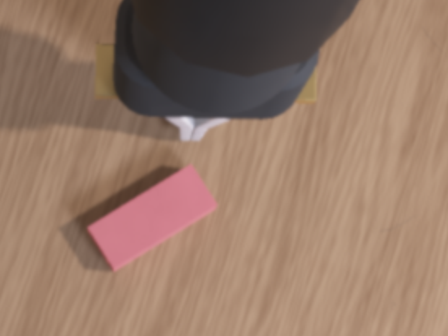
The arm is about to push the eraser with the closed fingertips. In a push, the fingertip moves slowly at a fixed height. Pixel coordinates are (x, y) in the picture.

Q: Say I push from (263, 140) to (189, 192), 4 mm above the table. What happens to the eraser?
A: It slides along with almost no turn.
